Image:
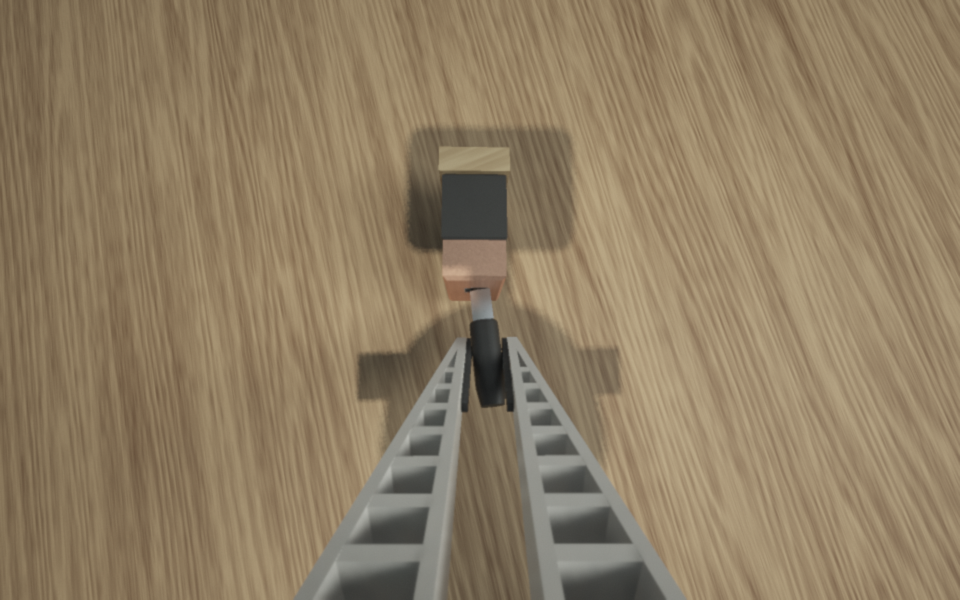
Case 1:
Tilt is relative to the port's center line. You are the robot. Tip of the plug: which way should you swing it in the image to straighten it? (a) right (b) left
a

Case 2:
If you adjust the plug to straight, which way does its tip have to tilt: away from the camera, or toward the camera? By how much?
Toward the camera, 12 degrees

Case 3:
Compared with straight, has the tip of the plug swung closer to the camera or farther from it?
farther

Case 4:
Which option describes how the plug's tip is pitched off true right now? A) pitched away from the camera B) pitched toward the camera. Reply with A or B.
A

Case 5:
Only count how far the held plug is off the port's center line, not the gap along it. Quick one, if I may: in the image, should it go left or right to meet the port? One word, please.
left

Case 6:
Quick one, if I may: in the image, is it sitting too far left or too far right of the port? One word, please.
right

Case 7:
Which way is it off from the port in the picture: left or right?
Right
